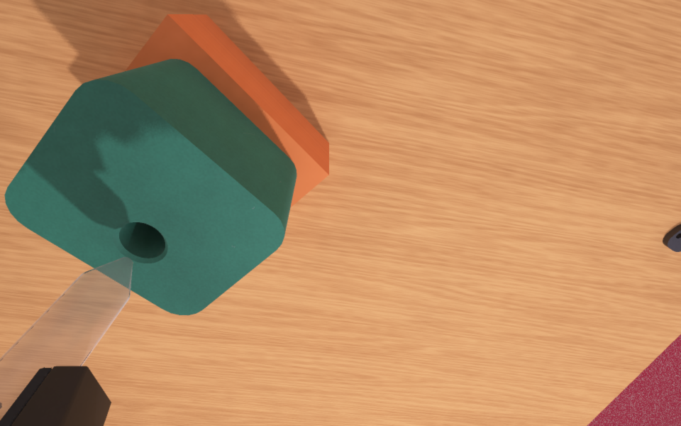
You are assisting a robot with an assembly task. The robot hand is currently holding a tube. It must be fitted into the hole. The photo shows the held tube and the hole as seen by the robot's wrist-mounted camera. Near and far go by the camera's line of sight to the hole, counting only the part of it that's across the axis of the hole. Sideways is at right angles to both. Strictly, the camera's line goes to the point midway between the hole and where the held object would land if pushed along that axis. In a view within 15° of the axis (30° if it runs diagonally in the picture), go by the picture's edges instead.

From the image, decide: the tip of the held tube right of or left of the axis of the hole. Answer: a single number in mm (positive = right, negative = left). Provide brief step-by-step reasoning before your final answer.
Tip at (127, 261), hole at (140, 243)
Gap along the axis ≈ 8.7 mm
Pushed straight in, it lands at (141, 243)
Its miss has a component of 1.2 px right
Scale that way ≈ 3.58 px/mm
Offset = 1.2 / 3.58 = 0.3 mm
Answer: +0.3

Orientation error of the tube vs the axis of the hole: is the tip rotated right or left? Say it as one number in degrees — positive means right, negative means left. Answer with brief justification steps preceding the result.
Tip at (127, 261)
30 mm back along its center line: (51, 352)
If it were straight, that would be at (51, 352)
The difference has a component of 0.2 px left
At about 5.45 px/mm, that's 0.2 / 5.45 = 0.0 mm
Its rear end leans asin(0.0 / 30) = 0° that way
Answer: 0
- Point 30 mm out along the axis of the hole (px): (77, 319)
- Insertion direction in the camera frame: [-0.03, -0.50, 0.86]
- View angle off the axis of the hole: 44°
